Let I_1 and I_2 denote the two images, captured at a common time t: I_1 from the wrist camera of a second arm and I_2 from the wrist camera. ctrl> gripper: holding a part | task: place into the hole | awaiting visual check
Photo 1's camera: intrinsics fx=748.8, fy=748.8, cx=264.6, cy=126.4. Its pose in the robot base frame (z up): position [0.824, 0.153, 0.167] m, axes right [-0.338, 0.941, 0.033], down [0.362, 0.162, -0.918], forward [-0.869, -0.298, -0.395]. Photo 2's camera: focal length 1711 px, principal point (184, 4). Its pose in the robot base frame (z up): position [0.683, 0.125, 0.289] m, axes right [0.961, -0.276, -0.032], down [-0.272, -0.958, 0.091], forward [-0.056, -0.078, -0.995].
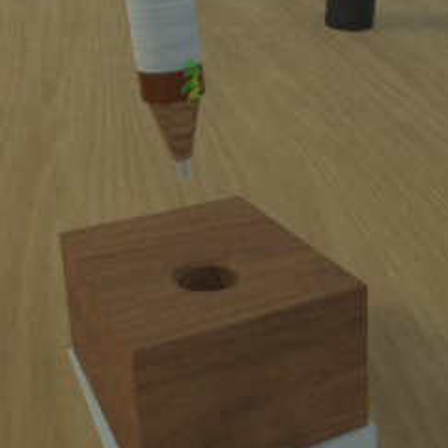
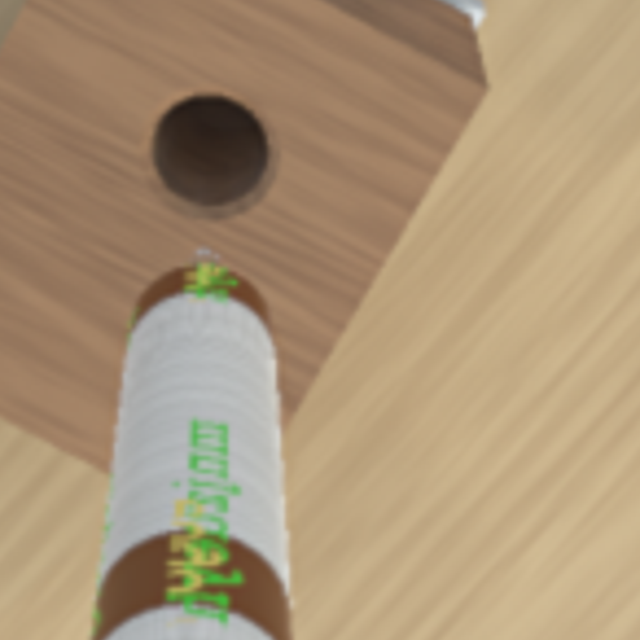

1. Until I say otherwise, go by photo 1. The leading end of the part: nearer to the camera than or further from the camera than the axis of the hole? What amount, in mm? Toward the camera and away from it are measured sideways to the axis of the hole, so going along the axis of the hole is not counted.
further, 1.3 mm
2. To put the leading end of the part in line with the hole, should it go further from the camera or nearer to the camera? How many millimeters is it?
nearer, 1.3 mm
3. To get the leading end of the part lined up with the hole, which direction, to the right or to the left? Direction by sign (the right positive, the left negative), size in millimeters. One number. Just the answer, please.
+4.4
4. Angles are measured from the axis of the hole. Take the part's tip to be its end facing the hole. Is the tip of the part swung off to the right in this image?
Yes.
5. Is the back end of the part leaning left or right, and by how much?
Left, 4°
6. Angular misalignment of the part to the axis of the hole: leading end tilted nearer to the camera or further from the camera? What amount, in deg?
further, 3 degrees
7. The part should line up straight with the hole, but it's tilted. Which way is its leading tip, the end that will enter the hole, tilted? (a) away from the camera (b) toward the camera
a
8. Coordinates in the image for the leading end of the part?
(185, 178)
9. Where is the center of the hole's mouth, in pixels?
(208, 274)
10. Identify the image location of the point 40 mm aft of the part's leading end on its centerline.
(164, 27)
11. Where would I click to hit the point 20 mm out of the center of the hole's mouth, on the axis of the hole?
(203, 204)
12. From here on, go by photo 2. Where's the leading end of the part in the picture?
(203, 254)
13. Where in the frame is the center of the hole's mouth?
(208, 153)
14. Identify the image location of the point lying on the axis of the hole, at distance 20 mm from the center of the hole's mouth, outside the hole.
(194, 203)
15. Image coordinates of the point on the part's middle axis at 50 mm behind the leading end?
(197, 448)
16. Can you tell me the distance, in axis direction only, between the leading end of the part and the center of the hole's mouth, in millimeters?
27.2 mm
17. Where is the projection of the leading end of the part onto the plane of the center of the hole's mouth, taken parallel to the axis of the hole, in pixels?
(222, 181)
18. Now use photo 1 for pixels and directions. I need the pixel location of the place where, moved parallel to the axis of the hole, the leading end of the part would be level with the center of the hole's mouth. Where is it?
(192, 273)
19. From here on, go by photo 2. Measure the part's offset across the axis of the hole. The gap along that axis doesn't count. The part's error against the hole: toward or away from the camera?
Away
